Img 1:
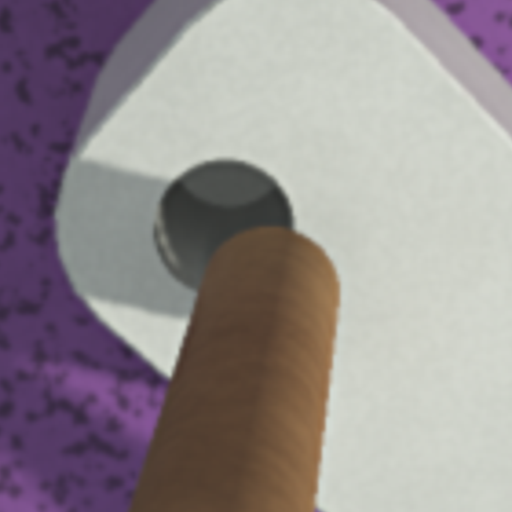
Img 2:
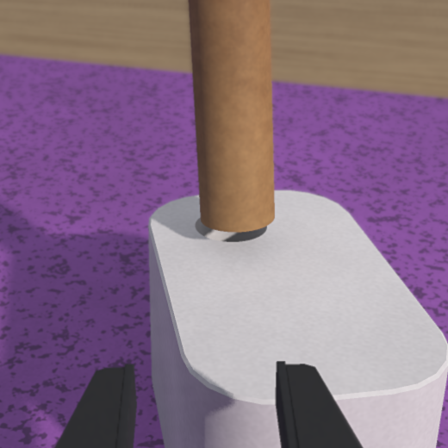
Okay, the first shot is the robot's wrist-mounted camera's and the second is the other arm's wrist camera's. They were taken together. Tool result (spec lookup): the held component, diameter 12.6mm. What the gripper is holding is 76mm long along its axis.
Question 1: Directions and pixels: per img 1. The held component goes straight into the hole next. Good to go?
Not yet. Swing the held component's tail end 5° to the right, pivoting on its tip. Move the held component 4.4 mm to the left and 4.3 mm nearer to the camera. Then push it straight in.
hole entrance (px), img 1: [223, 229]
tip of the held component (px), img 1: [270, 295]
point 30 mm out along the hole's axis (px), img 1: [213, 367]
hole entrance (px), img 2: [231, 225]
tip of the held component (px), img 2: [237, 217]
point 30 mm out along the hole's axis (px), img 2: [234, 60]
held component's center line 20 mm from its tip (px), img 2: [233, 102]
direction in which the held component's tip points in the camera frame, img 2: [0.06, 0.93, 0.37]
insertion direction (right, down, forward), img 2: [0.00, 0.91, 0.42]
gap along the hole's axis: 4.6 mm
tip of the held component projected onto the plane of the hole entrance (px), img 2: [236, 241]
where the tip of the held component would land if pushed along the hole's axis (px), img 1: [270, 276]
